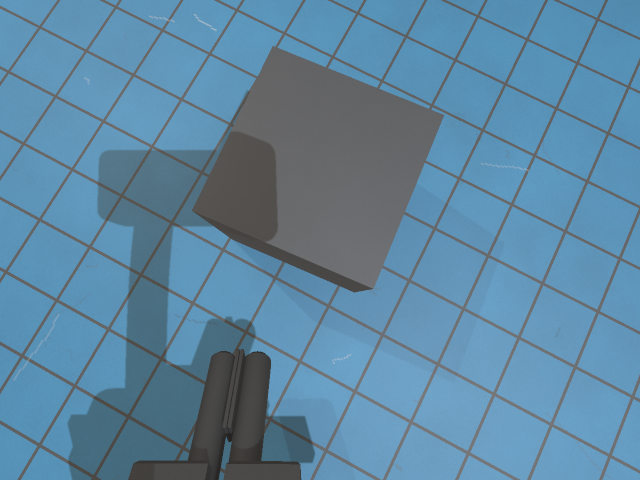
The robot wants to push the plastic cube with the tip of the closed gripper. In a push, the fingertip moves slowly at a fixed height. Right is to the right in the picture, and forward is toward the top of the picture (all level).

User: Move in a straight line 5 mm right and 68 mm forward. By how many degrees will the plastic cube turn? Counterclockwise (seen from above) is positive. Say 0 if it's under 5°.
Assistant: -35
